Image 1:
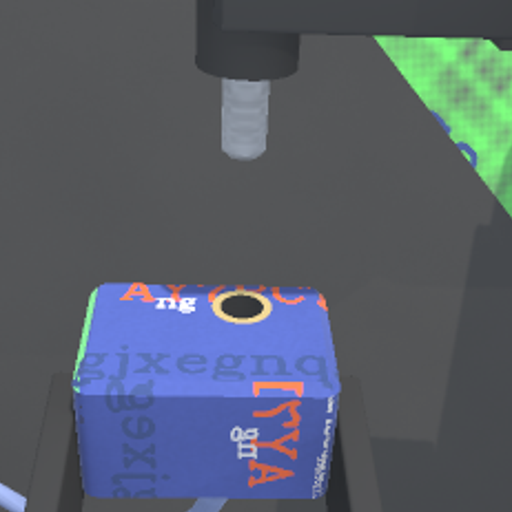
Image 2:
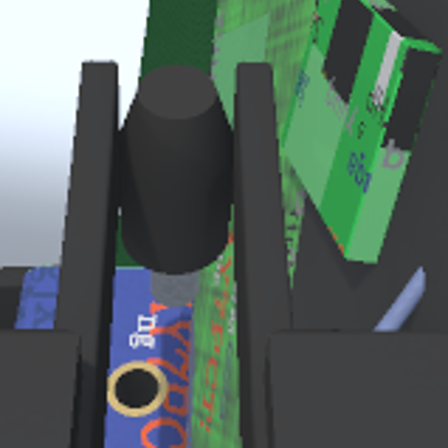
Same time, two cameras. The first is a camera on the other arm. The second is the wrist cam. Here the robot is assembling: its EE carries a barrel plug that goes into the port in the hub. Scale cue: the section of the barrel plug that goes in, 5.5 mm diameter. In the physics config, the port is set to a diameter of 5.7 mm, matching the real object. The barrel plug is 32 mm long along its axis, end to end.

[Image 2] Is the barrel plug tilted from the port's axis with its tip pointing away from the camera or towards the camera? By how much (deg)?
away, 1°

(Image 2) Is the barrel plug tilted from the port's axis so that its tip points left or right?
left

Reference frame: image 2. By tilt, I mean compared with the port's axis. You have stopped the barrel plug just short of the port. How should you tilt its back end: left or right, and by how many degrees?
Left, 2°

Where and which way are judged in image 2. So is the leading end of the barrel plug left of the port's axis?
no
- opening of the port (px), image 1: (241, 306)
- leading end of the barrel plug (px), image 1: (243, 154)
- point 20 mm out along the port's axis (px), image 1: (247, 166)
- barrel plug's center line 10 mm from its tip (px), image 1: (246, 73)
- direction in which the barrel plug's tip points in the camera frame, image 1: [-0.05, 0.82, 0.56]
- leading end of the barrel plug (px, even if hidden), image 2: (174, 292)
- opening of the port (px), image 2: (136, 388)
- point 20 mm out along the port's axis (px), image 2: (128, 290)
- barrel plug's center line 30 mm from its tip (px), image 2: (176, 106)
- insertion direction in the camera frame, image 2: [0.00, 0.76, 0.64]
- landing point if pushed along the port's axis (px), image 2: (178, 386)
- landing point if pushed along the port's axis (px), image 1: (238, 285)

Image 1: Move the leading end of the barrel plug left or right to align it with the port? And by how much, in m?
right, 0.0006 m

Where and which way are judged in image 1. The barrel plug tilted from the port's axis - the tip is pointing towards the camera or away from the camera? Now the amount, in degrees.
towards, 2°

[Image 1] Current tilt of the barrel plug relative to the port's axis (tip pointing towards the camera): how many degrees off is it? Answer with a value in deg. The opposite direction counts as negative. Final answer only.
2
